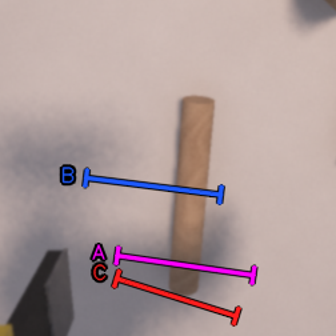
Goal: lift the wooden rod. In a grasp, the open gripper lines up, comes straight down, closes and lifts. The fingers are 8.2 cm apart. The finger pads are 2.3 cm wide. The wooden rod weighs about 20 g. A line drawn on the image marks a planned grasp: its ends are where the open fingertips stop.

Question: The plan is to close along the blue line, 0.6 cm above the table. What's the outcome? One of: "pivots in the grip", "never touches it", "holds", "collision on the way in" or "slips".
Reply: holds
